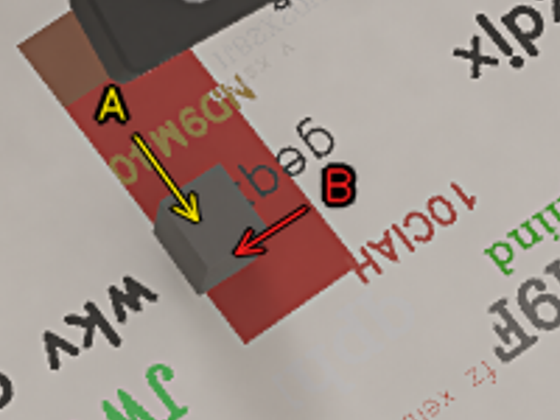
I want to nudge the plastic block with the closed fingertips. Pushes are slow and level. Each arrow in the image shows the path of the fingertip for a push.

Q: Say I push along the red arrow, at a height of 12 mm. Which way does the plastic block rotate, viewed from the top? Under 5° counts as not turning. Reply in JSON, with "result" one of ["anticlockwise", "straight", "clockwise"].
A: {"result": "clockwise"}
